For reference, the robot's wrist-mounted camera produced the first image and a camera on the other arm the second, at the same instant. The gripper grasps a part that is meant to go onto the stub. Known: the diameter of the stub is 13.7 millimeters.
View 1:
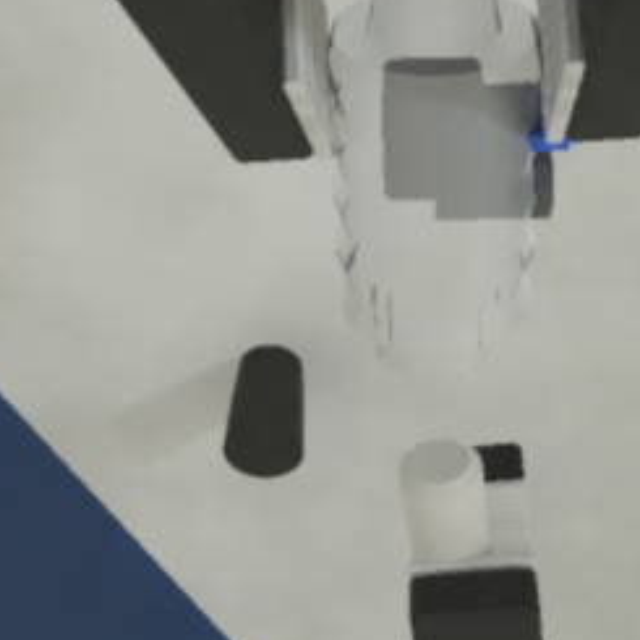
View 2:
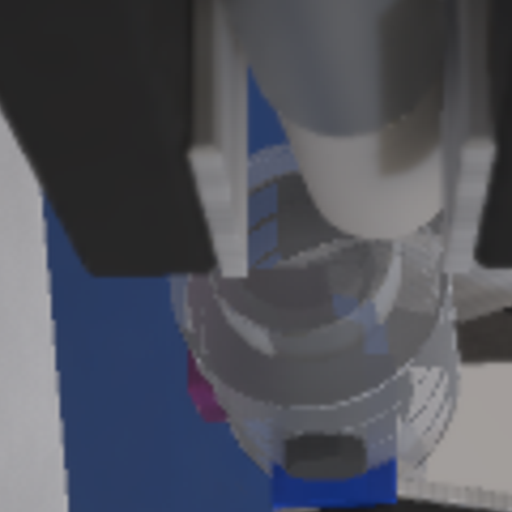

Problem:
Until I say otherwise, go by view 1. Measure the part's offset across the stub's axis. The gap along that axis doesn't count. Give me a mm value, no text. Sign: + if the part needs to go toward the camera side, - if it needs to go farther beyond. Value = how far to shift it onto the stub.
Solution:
9.7
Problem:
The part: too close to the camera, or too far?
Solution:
Too far
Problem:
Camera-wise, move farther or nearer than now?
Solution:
Nearer
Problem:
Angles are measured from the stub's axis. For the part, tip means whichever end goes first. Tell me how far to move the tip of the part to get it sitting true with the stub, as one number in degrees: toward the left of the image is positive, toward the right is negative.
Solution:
-6°
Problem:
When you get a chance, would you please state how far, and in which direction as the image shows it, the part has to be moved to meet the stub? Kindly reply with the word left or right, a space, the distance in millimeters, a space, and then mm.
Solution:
left 1.9 mm
